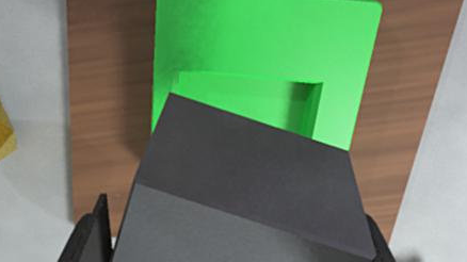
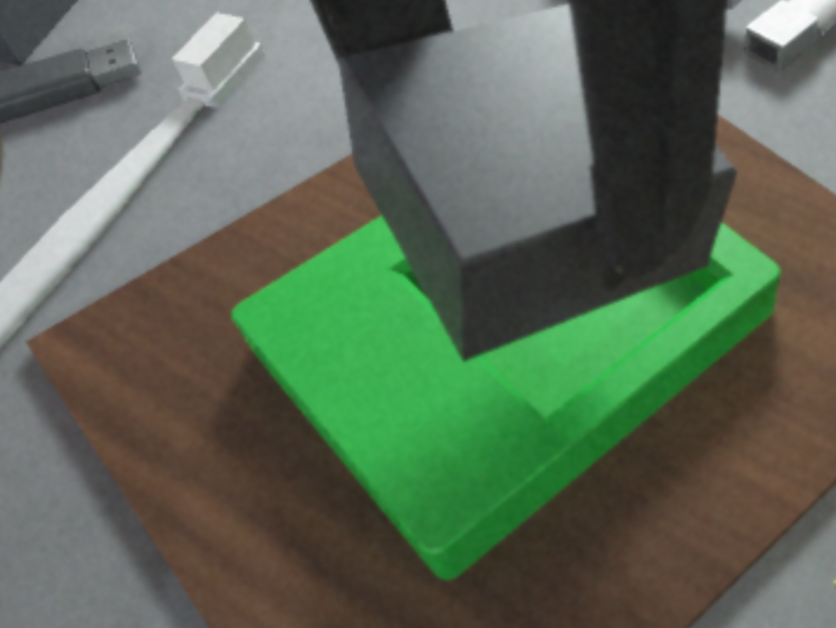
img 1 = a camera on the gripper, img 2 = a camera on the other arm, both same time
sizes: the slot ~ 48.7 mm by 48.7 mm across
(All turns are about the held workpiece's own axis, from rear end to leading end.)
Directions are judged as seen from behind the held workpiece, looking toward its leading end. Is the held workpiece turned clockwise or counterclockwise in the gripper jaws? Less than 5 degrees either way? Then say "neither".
clockwise

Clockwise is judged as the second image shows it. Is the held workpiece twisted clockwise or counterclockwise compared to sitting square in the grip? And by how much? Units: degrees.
clockwise, 17 degrees

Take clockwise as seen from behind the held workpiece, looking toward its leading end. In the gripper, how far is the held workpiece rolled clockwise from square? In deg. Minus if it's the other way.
17

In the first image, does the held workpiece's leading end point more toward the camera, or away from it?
away

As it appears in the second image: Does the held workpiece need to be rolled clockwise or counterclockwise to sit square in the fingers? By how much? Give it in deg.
counterclockwise, 17 degrees
